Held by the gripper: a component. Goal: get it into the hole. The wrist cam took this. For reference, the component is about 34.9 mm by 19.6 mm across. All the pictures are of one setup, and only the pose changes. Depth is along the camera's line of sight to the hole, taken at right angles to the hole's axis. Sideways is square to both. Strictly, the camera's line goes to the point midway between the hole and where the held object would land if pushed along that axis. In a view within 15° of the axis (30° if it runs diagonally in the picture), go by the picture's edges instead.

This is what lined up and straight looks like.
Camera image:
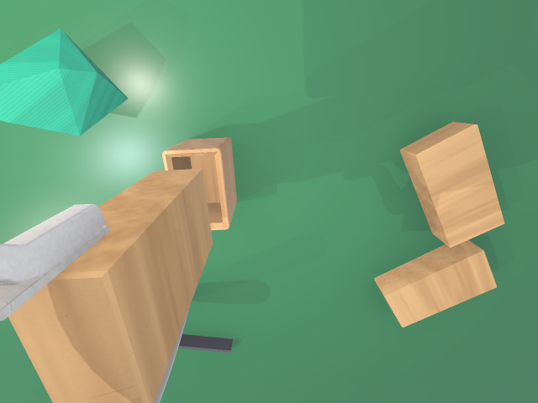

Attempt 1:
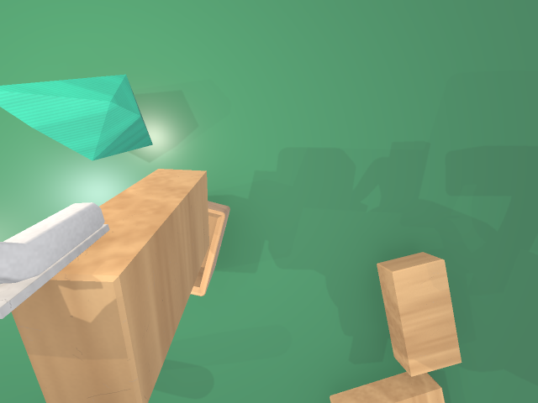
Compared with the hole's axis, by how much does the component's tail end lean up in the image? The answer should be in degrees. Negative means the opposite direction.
-17.6
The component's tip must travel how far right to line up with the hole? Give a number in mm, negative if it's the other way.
-3
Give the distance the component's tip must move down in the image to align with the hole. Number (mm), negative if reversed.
+21
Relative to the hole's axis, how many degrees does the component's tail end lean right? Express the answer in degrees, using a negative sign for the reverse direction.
-4.1
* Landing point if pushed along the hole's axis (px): (192, 205)

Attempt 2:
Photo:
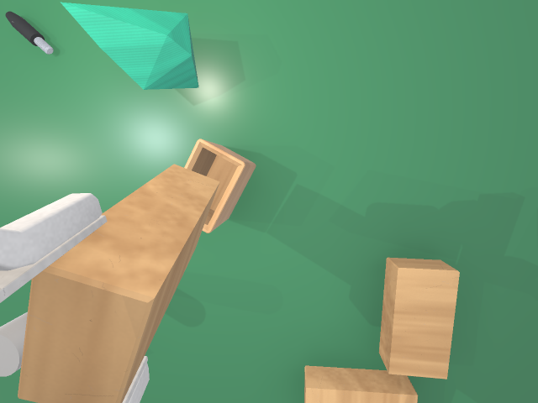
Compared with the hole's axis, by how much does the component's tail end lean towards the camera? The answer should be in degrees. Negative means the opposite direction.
+1.8
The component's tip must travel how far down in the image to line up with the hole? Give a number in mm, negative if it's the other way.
-7
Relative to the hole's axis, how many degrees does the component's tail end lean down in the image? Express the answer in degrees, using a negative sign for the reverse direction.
+14.9
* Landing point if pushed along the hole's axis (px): (206, 200)

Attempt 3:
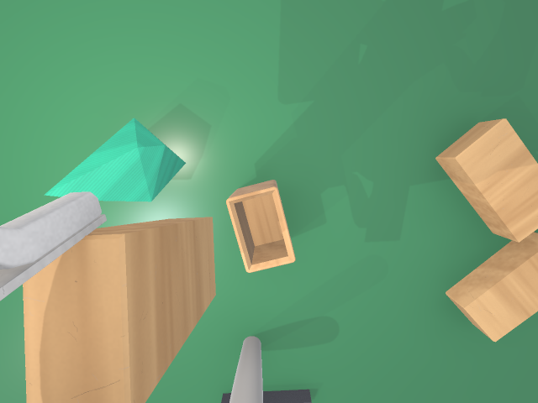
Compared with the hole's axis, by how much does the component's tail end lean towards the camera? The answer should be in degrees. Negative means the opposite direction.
+9.6
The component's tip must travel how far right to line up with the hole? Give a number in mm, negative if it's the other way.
+26
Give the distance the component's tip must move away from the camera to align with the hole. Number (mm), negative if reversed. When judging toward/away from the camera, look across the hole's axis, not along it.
-16
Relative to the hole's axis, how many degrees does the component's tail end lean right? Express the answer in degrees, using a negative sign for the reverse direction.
-5.4
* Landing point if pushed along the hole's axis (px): (206, 238)

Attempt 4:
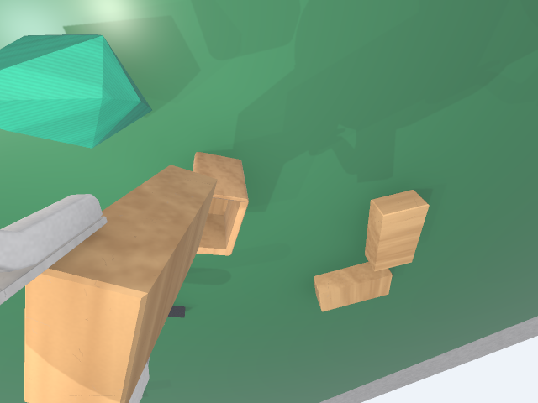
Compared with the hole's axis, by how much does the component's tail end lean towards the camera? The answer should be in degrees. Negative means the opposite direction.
+16.3
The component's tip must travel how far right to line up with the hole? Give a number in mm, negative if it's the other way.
+13
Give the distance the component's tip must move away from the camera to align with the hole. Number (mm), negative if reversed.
+24
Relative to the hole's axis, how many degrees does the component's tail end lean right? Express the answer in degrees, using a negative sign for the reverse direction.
-11.7
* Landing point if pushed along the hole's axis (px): (187, 191)

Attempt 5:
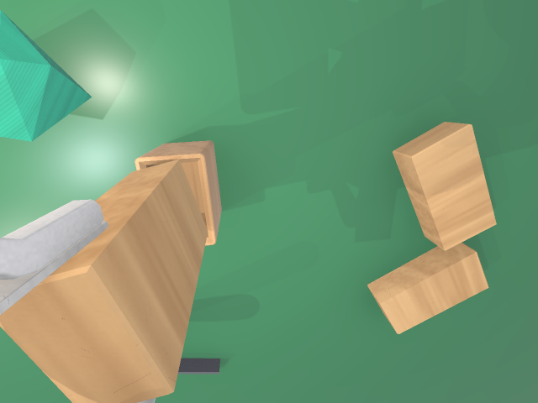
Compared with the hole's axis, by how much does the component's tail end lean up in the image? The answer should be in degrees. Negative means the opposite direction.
-2.5
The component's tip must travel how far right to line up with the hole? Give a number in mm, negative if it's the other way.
+1
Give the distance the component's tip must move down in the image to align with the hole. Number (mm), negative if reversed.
+2
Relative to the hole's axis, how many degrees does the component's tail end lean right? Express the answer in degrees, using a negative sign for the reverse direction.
+0.2
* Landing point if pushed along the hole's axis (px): (174, 200)
